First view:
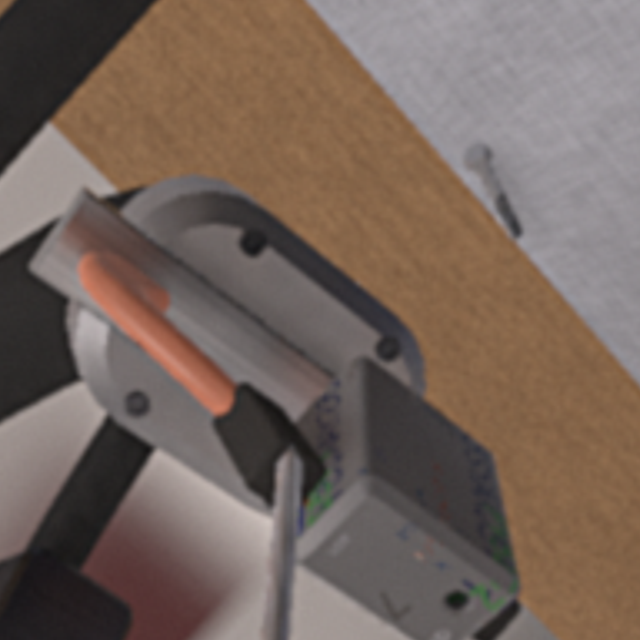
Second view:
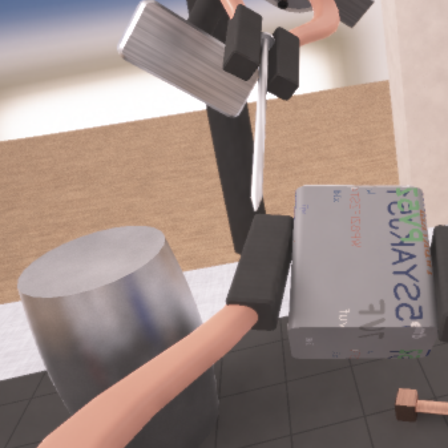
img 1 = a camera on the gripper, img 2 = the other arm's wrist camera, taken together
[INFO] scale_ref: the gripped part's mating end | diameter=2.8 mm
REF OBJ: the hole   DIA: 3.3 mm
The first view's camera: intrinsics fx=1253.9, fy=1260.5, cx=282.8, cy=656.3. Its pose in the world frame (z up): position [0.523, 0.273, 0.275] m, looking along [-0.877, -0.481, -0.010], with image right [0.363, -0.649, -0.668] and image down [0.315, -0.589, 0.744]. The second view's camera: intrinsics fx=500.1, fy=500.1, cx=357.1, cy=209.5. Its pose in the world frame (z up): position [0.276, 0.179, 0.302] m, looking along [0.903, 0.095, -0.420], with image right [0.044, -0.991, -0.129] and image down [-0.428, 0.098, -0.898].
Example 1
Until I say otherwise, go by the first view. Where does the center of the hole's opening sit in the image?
[458, 602]
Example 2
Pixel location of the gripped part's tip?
[291, 449]
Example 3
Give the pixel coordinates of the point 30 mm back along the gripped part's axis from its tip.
[279, 594]
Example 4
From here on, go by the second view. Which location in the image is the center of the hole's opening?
[390, 207]
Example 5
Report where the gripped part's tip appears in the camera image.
[255, 211]
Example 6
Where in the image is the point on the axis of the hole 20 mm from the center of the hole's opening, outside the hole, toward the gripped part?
[385, 144]
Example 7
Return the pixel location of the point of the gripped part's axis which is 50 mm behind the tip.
[263, 77]
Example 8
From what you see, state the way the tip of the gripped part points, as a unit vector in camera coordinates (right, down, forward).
[0.08, 0.81, -0.58]
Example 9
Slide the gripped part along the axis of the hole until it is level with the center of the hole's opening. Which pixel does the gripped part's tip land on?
[255, 218]
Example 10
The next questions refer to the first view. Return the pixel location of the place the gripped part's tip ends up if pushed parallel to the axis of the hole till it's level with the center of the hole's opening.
[291, 440]
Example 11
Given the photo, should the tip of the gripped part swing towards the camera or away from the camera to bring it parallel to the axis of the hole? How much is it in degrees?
towards, 3°
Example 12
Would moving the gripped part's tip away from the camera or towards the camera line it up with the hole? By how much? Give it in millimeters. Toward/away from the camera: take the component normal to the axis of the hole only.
away, 26 mm
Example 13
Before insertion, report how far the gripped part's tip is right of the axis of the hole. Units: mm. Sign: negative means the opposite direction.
-19
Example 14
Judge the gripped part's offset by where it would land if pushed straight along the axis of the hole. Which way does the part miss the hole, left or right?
left
